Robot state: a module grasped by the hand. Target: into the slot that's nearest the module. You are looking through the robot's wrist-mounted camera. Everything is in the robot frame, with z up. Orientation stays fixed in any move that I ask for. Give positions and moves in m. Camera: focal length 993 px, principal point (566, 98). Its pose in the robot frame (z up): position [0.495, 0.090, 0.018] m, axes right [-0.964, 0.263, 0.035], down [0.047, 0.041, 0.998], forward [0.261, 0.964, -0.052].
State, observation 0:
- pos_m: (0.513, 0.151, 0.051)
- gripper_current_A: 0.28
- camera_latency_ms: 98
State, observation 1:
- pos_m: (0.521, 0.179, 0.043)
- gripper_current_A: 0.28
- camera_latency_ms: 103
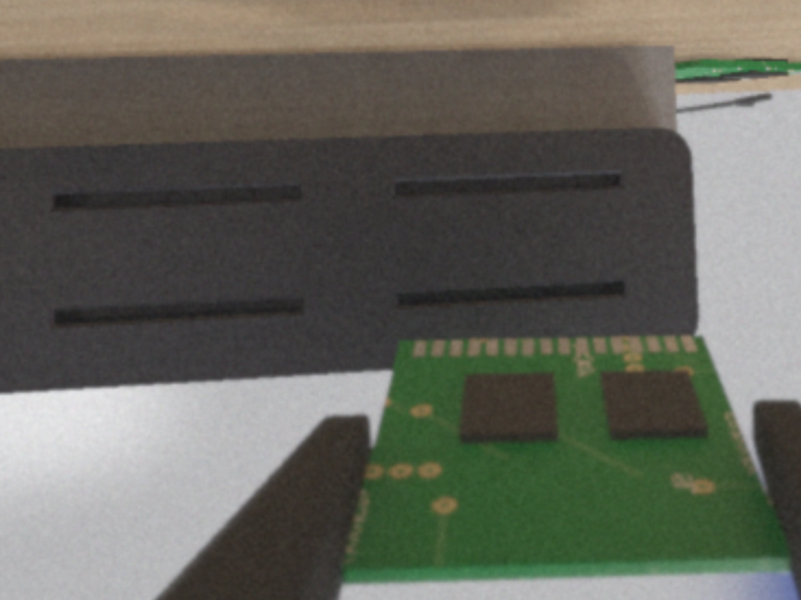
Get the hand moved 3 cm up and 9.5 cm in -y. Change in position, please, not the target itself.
(0.000, -0.095, 0.030)

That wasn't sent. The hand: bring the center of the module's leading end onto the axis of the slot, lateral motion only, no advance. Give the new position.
(0.522, 0.178, 0.043)
